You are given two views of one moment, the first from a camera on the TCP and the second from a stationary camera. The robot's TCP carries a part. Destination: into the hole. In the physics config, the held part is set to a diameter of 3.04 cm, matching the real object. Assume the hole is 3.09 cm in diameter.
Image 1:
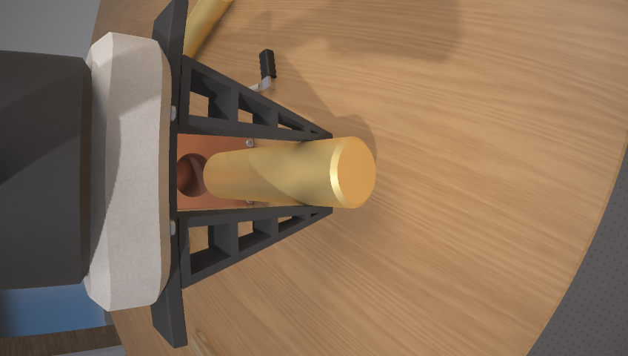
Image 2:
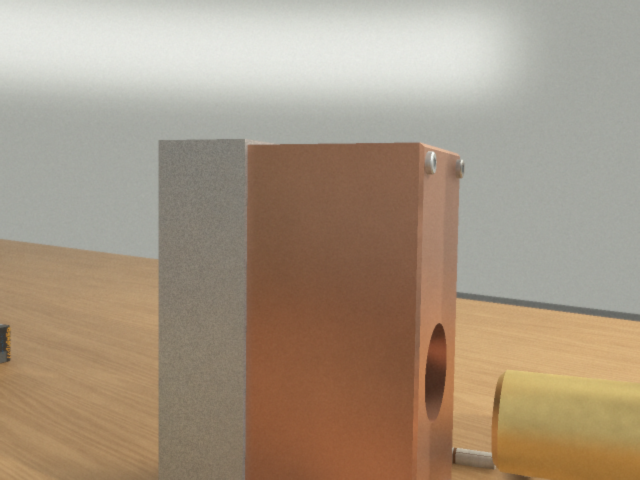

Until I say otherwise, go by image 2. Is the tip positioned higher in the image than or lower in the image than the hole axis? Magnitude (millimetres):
Lower, 12 mm
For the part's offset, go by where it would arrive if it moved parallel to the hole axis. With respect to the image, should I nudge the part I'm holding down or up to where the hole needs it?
up
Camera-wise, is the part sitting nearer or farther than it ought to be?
farther
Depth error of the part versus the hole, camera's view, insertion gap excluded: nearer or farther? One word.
farther
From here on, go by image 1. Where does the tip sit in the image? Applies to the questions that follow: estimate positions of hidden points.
(221, 175)
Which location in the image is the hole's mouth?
(193, 175)
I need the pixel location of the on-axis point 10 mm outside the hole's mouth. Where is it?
(199, 174)
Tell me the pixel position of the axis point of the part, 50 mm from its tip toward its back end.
(266, 174)
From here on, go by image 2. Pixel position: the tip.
(497, 419)
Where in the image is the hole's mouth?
(436, 372)
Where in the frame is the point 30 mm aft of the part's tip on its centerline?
(603, 432)
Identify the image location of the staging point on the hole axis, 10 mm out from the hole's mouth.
(468, 375)
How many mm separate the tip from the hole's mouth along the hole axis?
19 mm
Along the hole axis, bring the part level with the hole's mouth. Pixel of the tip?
(435, 411)
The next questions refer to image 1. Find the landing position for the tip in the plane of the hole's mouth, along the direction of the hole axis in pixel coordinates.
(208, 175)
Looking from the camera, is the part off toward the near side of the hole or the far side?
Far side
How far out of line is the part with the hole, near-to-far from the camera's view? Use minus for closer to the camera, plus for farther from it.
+12 mm
